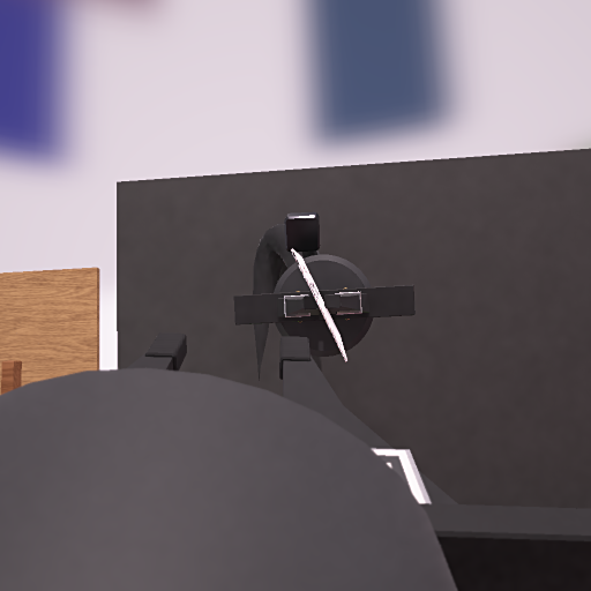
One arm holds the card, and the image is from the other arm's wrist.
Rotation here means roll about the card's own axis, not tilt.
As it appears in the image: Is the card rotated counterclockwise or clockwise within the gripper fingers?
counterclockwise

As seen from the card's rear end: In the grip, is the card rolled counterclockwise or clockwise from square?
clockwise
